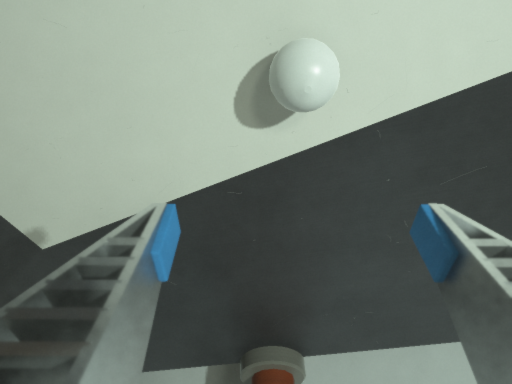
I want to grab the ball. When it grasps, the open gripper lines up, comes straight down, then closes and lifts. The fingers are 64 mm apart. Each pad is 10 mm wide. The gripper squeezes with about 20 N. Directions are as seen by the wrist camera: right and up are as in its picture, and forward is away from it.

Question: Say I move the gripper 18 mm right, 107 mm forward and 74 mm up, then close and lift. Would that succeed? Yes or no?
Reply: Yes
